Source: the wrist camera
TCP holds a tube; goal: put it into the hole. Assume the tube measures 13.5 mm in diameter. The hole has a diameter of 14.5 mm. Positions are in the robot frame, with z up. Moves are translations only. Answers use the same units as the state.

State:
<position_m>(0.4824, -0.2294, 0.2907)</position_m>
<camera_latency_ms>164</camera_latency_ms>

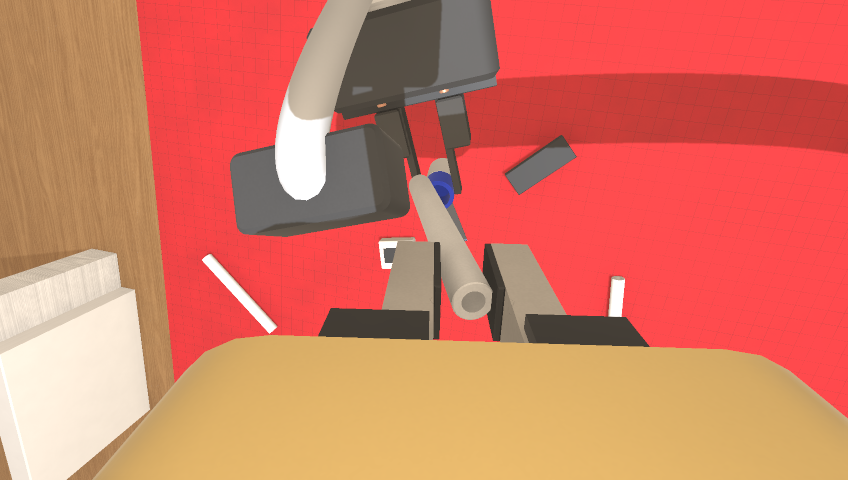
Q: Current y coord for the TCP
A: -0.2294 m
